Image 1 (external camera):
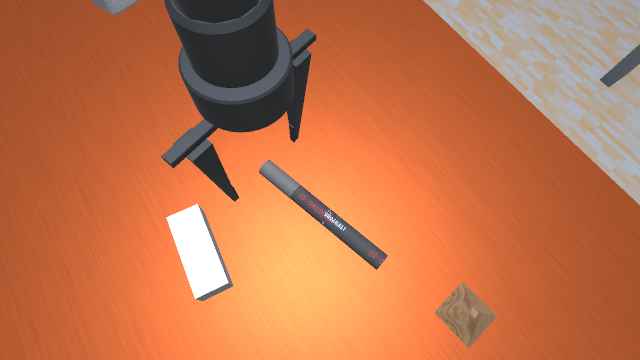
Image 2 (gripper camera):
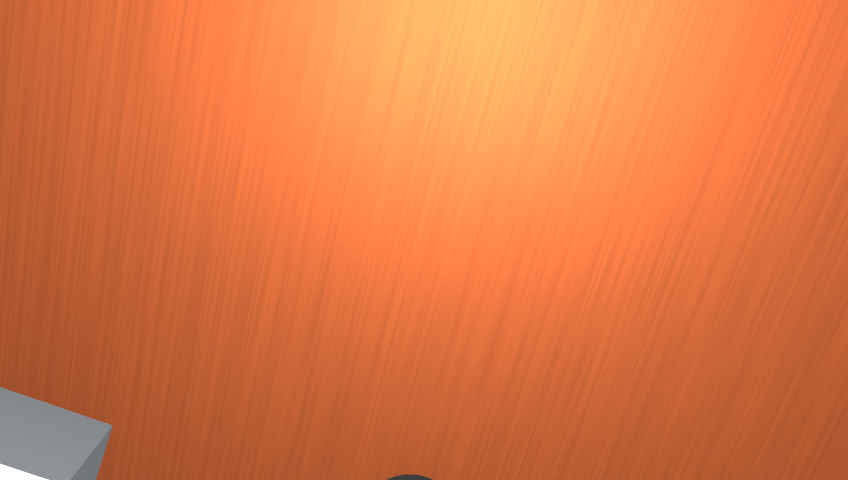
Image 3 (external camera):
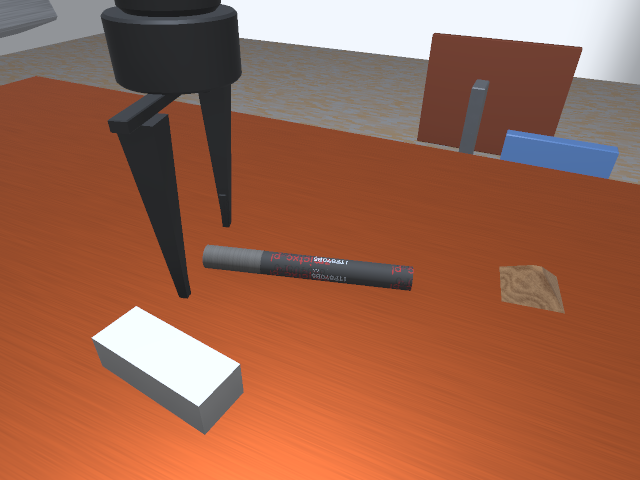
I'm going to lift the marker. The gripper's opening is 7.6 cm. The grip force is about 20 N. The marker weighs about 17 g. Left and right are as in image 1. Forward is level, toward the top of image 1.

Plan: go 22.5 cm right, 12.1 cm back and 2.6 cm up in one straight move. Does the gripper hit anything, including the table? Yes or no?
No
